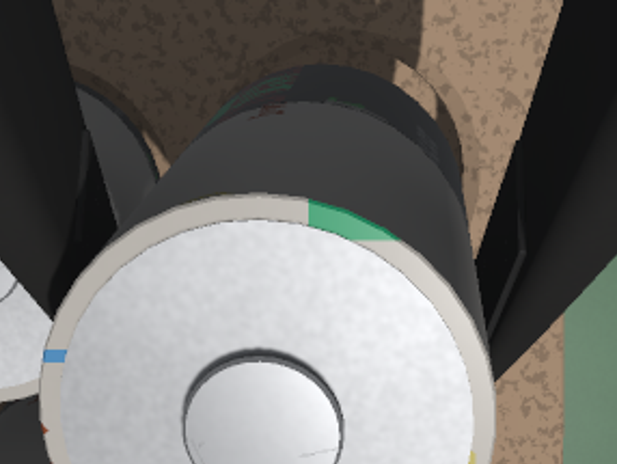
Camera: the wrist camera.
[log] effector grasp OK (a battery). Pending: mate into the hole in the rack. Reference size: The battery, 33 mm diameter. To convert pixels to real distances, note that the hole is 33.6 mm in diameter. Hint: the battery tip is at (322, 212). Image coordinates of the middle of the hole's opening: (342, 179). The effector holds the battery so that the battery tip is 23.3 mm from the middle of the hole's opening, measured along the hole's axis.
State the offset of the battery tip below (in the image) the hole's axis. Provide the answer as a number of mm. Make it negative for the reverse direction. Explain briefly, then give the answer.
Tip at (322, 212), hole at (342, 179)
Gap along the axis ≈ 23.3 mm
Pushed straight in, it lands at (316, 188)
Its miss has a component of 9.2 px down in the image
Scale that way ≈ 7.59 px/mm
Offset = 9.2 / 7.59 = 1.2 mm
Answer: +1.2
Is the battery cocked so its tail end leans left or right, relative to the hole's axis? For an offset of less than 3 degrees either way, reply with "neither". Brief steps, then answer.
Tip at (322, 212)
50 mm back along its center line: (279, 370)
If it were straight, that would be at (343, 303)
The difference has a component of 63.9 px left
At about 12.7 px/mm, that's 63.9 / 12.7 = 5.0 mm
Its tail end leans asin(5.0 / 50) = 6° that way, so its tip points right
Answer: left
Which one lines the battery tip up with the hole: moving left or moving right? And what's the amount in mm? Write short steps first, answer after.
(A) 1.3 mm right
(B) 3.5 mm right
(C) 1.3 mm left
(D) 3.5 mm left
Tip at (322, 212), hole at (342, 179)
Gap along the axis ≈ 23.3 mm
Pushed straight in, it lands at (316, 188)
Its miss has a component of 25.8 px left
Scale that way ≈ 7.34 px/mm
Offset = 25.8 / 7.34 = 3.5 mm
Answer: B
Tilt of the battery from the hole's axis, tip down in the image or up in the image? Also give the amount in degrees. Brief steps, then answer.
Tip at (322, 212)
50 mm back along its center line: (279, 370)
If it were straight, that would be at (343, 303)
The difference has a component of 68.4 px down in the image
At about 12.48 px/mm, that's 68.4 / 12.48 = 5.5 mm
Its tail end leans asin(5.5 / 50) = 6° that way, so its tip points up in the image
Answer: 6 degrees up
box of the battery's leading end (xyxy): [184, 64, 462, 344]
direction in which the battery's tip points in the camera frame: [0.09, -0.48, 0.87]
